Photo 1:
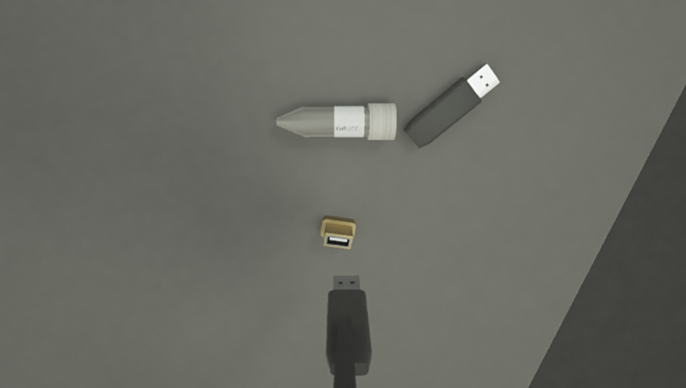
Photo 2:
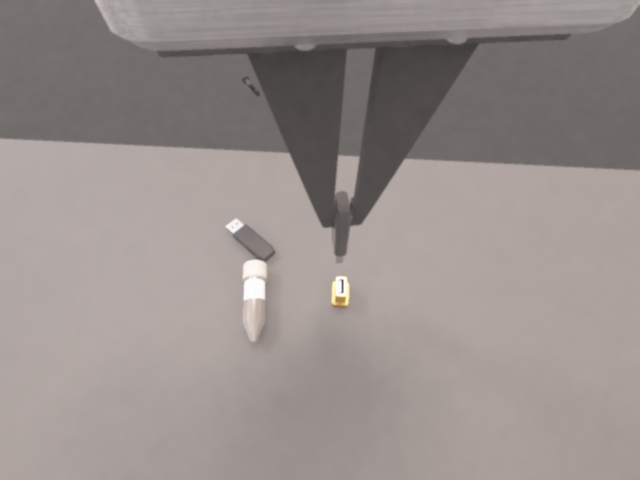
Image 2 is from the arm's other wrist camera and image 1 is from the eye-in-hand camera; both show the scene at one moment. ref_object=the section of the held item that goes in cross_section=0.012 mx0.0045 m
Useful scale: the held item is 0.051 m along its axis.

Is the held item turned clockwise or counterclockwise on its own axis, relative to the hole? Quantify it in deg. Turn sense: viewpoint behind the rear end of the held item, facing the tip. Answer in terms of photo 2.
counterclockwise, 10°

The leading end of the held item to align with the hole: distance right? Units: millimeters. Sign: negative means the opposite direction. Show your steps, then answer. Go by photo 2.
Tip at [338, 255], hole at [341, 286]
Gap along the axis ≈ 40.0 mm
Pushed straight in, it lands at [335, 282]
Its miss has a component of 5.9 px left
Scale that way ≈ 1.35 px/mm
Offset = 5.9 / 1.35 = 4.4 mm
=> 4.4

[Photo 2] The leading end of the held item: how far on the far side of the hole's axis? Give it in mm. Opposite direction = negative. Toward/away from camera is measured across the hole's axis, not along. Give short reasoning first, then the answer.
Photo 2: tip at [338, 255], hole at [341, 286]
Photo 1: tip at [346, 279], hole at [338, 241]
Let g be the gap along the axis, d the offset away from photo 2's camera, and s the offset to the right in photo 2
s ≈ -4.4 mm
In photo 2 it looks 18.9 mm out along the axis: 0.41 g + 0.91 d + 0.02 s = 18.9
In photo 1 it looks 3.6 mm across the axis (right is positive): 0.97 d - 0.23 s = 3.6
Solving: g = 40.4 mm, d = 2.7 mm
=> 2.7
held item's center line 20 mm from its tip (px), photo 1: [347, 308]
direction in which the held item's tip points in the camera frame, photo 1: [-0.01, -0.40, 0.92]
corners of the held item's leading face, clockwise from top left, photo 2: [333, 247], [340, 246], [343, 263], [335, 263]
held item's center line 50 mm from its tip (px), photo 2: [342, 203]
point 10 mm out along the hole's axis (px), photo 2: [342, 280]
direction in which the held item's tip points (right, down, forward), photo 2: [0.01, 0.55, 0.84]
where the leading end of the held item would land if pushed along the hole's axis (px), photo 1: [344, 235]
